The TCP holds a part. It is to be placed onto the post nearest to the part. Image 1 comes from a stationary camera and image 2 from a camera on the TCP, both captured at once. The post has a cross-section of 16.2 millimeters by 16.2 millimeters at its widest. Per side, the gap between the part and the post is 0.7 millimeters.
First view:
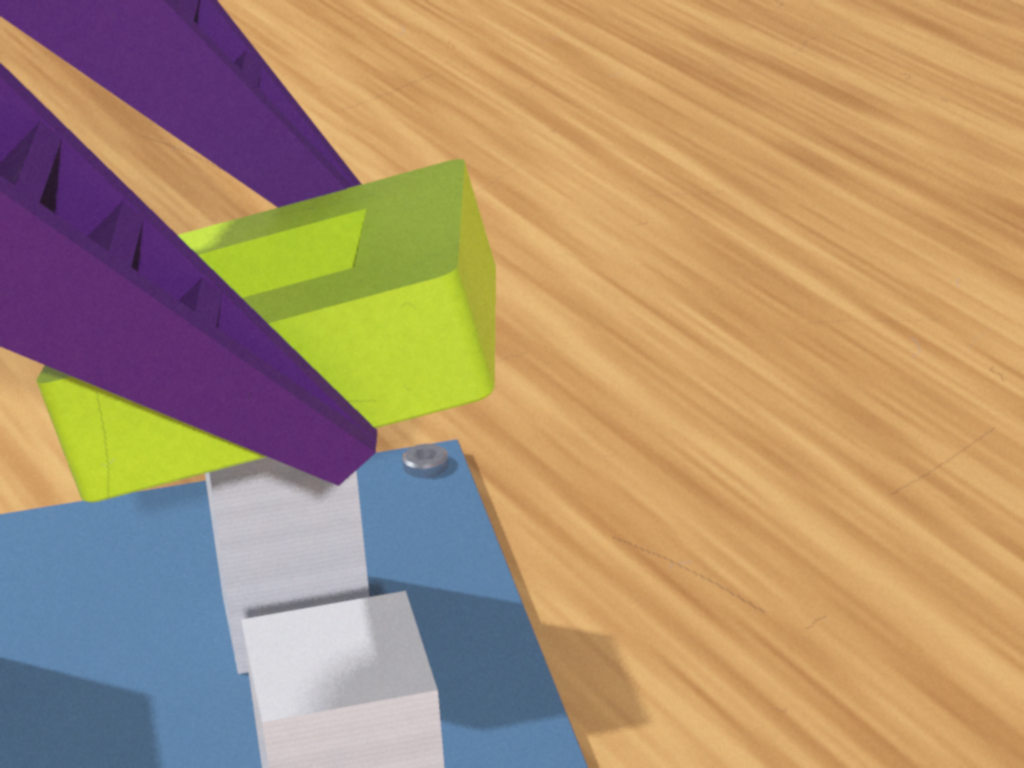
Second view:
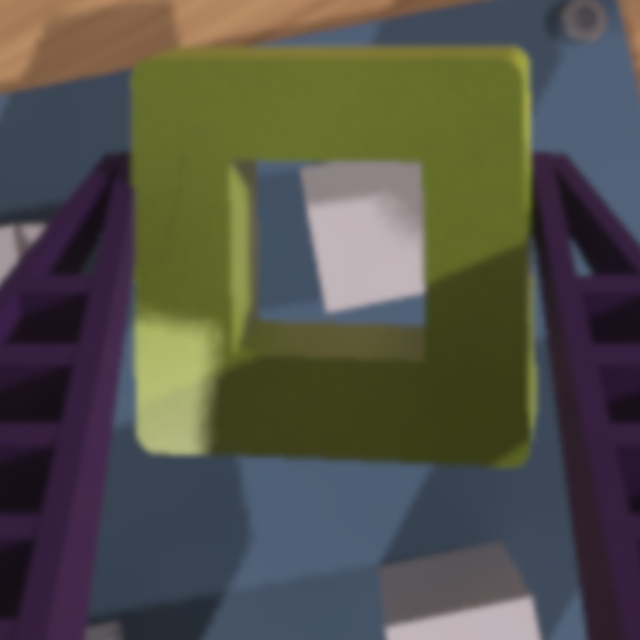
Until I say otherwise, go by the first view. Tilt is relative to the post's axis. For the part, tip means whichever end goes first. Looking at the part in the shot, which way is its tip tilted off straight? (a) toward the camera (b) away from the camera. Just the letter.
a
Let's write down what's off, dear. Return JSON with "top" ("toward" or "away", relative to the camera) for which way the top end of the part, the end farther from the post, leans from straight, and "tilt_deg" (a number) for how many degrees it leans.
{"top": "away", "tilt_deg": 11}
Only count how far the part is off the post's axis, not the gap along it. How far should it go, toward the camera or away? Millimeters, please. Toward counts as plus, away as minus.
+4.4 mm
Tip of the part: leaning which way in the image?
Right
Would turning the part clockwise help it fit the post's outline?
No.
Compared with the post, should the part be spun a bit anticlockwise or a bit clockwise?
anticlockwise
